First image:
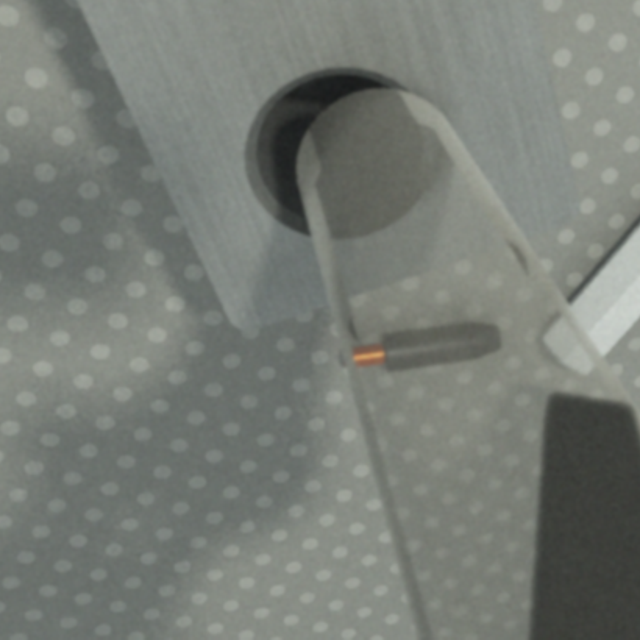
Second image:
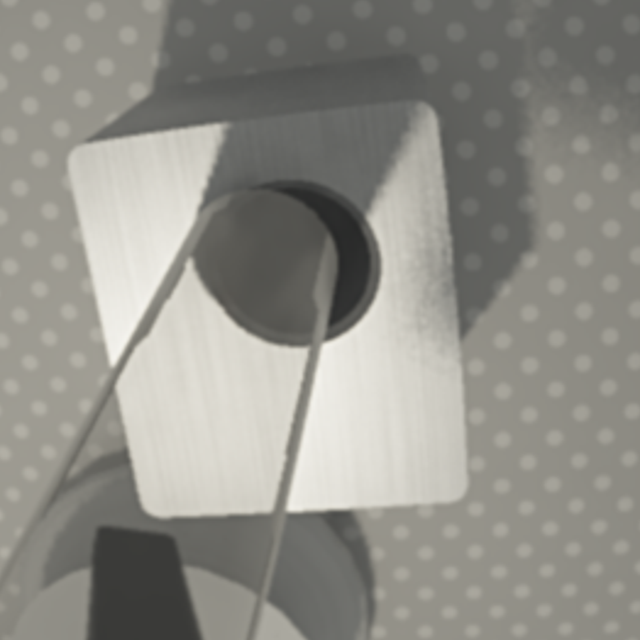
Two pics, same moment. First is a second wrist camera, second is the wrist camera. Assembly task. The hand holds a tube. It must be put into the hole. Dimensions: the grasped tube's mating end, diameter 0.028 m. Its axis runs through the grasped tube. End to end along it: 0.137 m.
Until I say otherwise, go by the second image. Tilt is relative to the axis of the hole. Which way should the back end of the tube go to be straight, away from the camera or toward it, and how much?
Toward the camera, 6 degrees.
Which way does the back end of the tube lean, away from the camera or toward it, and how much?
Away from the camera, 6 degrees.
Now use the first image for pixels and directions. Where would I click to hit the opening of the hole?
(342, 157)
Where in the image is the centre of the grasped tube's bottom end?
(379, 165)
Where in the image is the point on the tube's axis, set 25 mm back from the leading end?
(405, 224)
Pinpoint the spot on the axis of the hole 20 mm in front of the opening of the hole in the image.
(357, 213)
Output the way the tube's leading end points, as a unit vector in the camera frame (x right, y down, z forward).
[-0.27, -0.43, 0.86]
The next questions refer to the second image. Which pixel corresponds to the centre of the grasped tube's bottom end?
(260, 259)
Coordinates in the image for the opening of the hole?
(293, 265)
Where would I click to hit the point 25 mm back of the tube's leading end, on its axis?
(238, 321)
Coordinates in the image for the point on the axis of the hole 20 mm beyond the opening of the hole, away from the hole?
(282, 303)
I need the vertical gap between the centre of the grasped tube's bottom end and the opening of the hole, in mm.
2.3
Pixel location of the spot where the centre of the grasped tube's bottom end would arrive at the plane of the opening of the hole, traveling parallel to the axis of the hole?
(262, 255)
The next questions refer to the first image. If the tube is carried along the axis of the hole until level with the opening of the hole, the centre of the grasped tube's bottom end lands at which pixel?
(377, 159)
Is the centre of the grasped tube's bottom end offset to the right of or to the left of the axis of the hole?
Right
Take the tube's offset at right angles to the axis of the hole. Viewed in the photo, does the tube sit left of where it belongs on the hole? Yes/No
No
